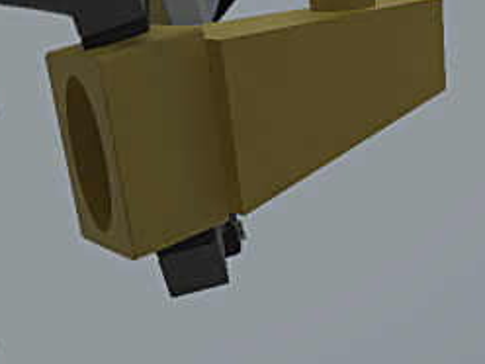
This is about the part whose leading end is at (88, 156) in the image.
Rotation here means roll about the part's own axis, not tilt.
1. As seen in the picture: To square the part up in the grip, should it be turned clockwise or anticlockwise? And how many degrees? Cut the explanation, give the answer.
2° anticlockwise
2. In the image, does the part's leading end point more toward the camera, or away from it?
toward
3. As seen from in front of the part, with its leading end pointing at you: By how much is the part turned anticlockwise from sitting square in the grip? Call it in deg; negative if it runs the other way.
-2
